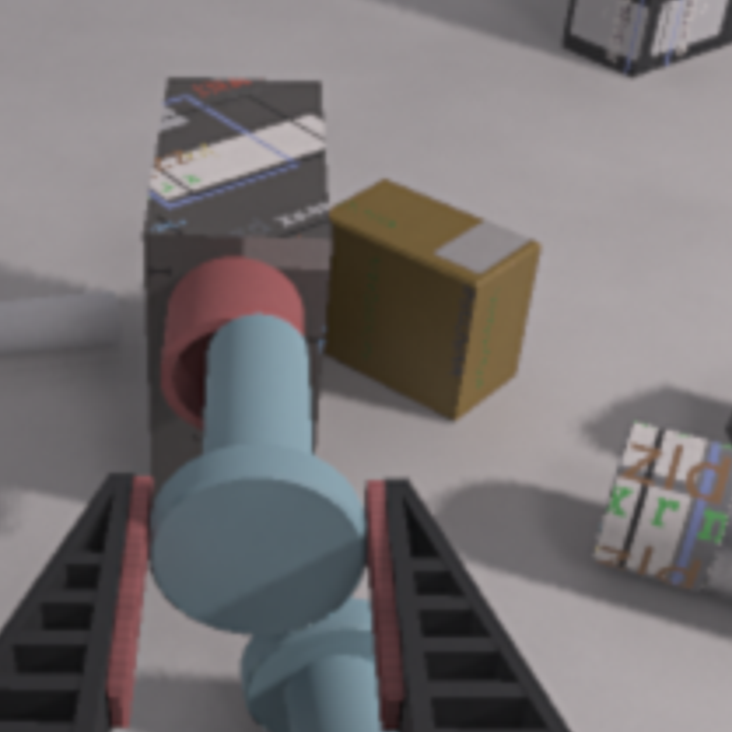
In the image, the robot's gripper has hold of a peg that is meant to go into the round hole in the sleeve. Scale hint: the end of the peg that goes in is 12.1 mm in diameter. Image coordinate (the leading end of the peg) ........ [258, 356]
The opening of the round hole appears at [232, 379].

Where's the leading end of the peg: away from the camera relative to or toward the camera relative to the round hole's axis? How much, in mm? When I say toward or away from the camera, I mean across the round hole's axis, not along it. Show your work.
Tip at [258, 356], round hole at [232, 379]
Gap along the axis ≈ 0.4 mm
Pushed straight in, it lands at [258, 355]
Its miss has a component of 25.4 px toward the camera
Scale that way ≈ 6.67 px/mm
Offset = 25.4 / 6.67 = 3.8 mm
=> Toward, 3.8 mm

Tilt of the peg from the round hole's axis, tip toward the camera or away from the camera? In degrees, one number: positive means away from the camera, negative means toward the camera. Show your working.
If it were straight, the peg would be seen about 35° from end-on
It's seen about 33° from end-on
Its rear end leans 35 - 33 = 2° toward the camera, so its tip points away from the camera
=> 2
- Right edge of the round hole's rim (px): [292, 381]
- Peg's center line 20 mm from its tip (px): [257, 455]
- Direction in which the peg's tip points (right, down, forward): [0.00, -0.63, 0.77]
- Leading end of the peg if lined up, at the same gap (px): [232, 381]
